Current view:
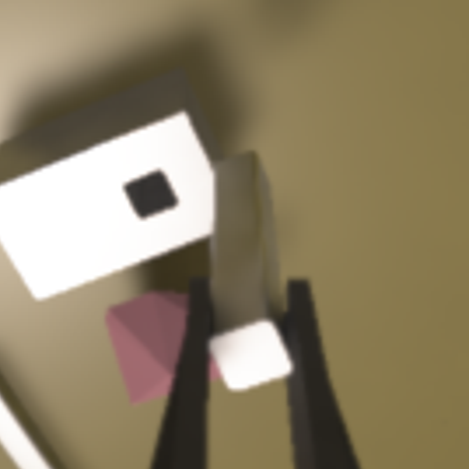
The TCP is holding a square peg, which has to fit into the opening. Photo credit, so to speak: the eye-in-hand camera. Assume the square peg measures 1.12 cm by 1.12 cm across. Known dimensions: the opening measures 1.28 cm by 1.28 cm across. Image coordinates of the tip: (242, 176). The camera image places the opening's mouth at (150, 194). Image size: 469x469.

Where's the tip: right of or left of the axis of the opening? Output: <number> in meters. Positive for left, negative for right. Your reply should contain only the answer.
-0.023

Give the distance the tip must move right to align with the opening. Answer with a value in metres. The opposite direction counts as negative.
-0.023

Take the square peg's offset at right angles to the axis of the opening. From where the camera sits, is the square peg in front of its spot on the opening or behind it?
in front

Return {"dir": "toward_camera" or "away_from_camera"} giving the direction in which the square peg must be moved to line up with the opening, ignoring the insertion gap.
{"dir": "away_from_camera"}

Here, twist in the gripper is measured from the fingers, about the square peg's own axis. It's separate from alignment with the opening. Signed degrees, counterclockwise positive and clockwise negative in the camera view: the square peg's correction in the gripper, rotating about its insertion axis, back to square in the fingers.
-22°

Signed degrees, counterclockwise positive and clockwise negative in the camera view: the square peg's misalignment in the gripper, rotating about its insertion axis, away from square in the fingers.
22°

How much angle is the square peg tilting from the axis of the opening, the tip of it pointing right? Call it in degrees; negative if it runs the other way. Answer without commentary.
+3

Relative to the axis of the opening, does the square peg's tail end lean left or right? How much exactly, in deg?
left, 3°

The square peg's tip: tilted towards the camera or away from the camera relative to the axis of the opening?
away

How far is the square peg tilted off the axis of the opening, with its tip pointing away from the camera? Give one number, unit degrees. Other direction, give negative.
+4
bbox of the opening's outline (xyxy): [117, 165, 182, 223]
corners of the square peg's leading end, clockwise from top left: (212, 164), (255, 148), (272, 188), (229, 203)
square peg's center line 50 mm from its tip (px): (246, 276)
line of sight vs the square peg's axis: 23°
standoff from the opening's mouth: 0.014 m
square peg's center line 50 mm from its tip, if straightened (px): (262, 290)
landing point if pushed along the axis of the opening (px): (238, 151)
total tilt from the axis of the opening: 5°
